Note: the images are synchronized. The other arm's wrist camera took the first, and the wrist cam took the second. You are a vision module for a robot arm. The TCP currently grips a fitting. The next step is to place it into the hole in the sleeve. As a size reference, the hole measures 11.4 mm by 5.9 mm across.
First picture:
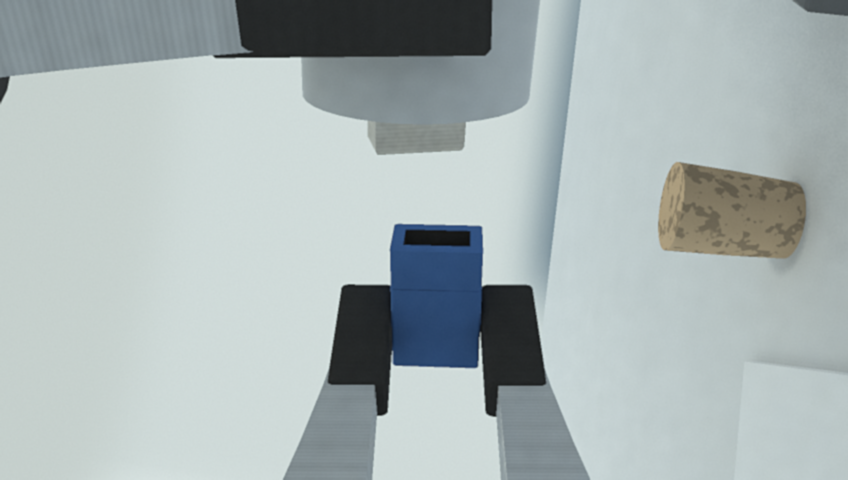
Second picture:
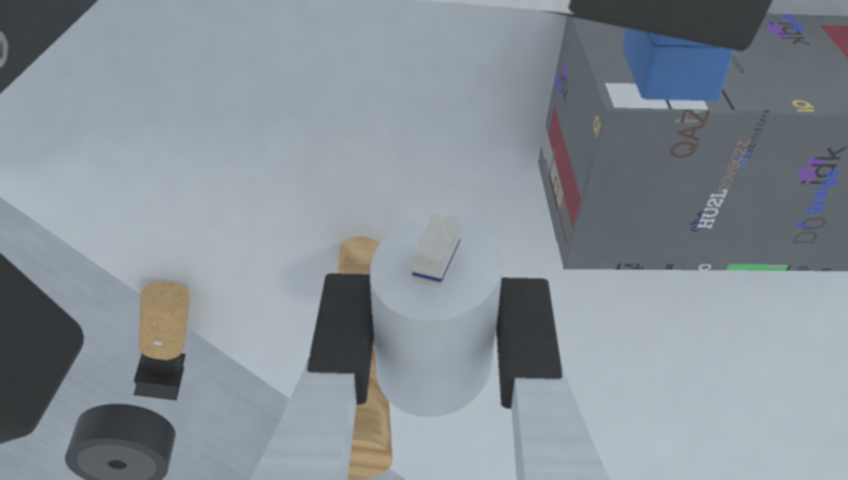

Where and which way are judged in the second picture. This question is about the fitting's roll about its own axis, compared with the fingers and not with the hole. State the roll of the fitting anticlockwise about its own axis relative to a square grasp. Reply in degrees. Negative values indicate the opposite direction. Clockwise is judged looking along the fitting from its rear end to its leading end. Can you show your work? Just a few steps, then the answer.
Across its leading end, its midline runs from (423, 232) to (451, 238)
Square in the fingers, that would run from (422, 234) to (451, 235)
So it's rolled about 17° anticlockwise
=> 17
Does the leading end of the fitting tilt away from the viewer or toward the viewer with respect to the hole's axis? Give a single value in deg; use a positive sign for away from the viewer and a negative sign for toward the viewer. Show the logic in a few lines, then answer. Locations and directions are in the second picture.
Leading end at (437, 235)
30 mm back along its center line: (434, 353)
If it were straight, that would be at (434, 359)
The difference has a component of 5.0 px away from the viewer
At about 4.09 px/mm, that's 5.0 / 4.09 = 1.2 mm
Its rear end leans asin(1.2 / 30) = 2° that way, so its leading end points toward the viewer
=> -2
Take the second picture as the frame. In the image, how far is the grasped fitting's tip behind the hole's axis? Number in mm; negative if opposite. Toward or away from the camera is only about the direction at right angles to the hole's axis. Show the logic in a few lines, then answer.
The second picture: leading end at (437, 235), hole at (667, 72)
The first picture: leading end at (415, 145), hole at (437, 237)
Let g be the gap along the axis, d the offset away from the second picture's camera, and s the offset to the right in the second picture
s ≈ -30.5 mm
In the second picture it looks 30.6 mm out along the axis: 0.9 g - 0.43 d - 0.07 s = 30.6
In the first picture it looks -2.7 mm across the axis (right is positive): 0.99 d - 0.13 s = -2.7
Solving: g = 28.4 mm, d = -6.7 mm
=> -6.7
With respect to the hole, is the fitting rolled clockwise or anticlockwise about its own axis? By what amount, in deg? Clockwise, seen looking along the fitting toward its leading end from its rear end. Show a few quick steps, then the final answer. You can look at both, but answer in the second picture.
Across its leading end, its midline runs from (423, 232) to (451, 238)
Matched to the hole, that would run from (422, 234) to (451, 235)
So it's rolled about 17° anticlockwise
=> 17 degrees anticlockwise
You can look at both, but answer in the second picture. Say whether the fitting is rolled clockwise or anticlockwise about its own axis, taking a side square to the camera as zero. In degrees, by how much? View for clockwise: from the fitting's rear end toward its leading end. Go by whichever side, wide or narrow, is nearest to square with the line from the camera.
17 degrees anticlockwise
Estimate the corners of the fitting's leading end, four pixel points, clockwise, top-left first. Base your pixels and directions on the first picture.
(369, 140), (450, 136), (461, 150), (377, 155)
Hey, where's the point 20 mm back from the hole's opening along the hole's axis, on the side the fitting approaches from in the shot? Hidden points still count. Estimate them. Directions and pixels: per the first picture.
(438, 126)
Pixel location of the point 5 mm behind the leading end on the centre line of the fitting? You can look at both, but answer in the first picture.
(416, 104)
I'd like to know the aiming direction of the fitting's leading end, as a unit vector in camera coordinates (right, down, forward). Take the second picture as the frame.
[0.00, -0.74, -0.67]
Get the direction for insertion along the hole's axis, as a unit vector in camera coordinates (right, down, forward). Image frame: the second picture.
[0.01, -0.77, -0.64]
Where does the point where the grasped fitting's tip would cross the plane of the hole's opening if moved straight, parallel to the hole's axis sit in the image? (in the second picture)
(440, 73)
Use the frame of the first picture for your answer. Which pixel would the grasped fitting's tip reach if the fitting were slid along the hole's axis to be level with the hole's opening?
(416, 345)
